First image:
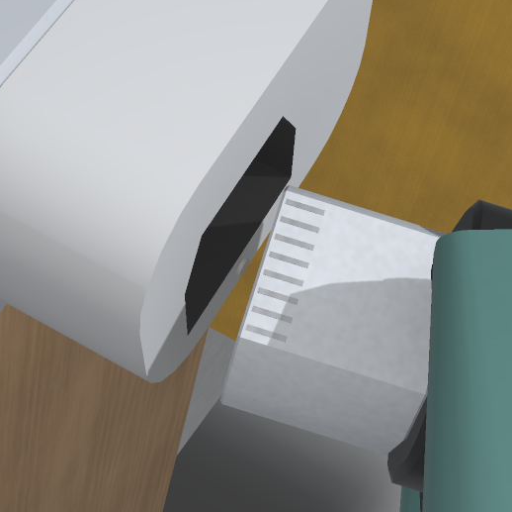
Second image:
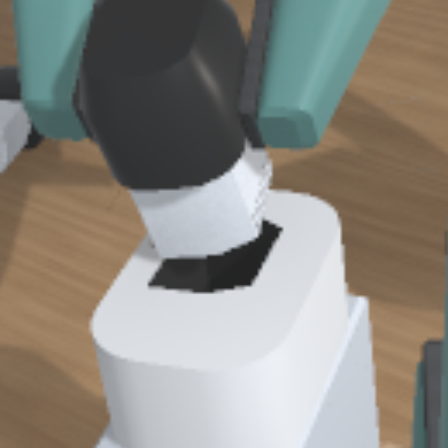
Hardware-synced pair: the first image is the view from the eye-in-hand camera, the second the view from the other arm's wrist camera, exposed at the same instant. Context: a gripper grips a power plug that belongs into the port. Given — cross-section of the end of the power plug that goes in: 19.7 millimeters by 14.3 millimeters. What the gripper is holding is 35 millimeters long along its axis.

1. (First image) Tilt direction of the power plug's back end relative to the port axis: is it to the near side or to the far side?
far side

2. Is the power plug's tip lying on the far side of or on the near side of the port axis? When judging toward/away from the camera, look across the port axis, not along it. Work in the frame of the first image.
near side

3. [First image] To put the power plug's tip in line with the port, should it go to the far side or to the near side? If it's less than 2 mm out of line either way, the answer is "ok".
ok

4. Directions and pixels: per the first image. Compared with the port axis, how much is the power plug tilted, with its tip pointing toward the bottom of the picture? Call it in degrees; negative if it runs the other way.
10

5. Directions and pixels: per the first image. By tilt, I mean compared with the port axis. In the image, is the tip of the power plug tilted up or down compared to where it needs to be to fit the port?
down
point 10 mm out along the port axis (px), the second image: (211, 194)
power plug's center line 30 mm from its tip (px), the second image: (157, 55)
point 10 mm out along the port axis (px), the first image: (337, 264)
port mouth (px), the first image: (242, 216)
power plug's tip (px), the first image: (255, 285)
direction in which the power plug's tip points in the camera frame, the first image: [-0.96, -0.30, 0.00]
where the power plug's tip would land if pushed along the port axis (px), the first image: (214, 264)
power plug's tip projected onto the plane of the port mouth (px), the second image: (223, 230)

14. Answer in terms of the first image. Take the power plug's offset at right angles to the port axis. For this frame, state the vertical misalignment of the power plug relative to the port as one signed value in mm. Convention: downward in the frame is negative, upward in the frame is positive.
-5.1 mm
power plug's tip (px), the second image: (220, 206)

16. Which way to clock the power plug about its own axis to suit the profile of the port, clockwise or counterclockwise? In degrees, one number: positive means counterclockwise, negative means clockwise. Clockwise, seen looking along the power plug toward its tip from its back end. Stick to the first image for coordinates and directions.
-7

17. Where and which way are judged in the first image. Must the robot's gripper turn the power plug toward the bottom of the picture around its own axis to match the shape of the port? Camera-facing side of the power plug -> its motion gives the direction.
no
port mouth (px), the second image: (219, 250)

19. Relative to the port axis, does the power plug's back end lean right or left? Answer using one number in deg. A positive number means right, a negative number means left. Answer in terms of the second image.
-10
